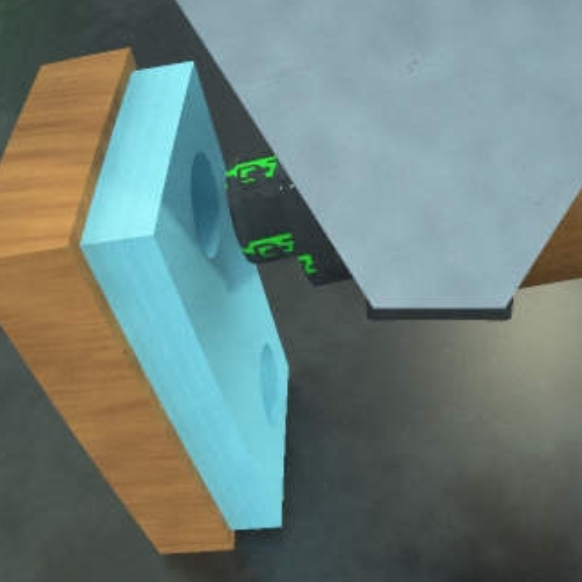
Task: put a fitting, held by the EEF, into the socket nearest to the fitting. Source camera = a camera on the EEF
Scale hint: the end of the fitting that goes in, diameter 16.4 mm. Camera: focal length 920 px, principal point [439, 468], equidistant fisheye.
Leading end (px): [241, 212]
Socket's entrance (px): [206, 204]
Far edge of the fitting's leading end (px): [252, 211]
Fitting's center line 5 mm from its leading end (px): [274, 205]
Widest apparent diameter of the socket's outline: 107 px
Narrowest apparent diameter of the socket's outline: 27 px
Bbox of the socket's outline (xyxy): [190, 151, 220, 257]
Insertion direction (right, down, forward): [-1.00, 0.08, 0.03]
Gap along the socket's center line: 6 mm
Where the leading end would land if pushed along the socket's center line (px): [202, 217]
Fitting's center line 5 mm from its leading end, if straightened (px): [274, 208]
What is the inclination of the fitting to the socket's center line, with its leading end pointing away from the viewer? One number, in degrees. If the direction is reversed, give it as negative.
0.2
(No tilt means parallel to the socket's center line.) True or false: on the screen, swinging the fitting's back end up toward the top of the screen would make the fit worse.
True
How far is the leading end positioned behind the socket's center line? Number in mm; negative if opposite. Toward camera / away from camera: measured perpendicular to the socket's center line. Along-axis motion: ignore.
-3
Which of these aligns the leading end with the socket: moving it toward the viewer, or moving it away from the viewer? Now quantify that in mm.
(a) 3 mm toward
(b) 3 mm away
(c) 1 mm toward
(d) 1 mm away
b
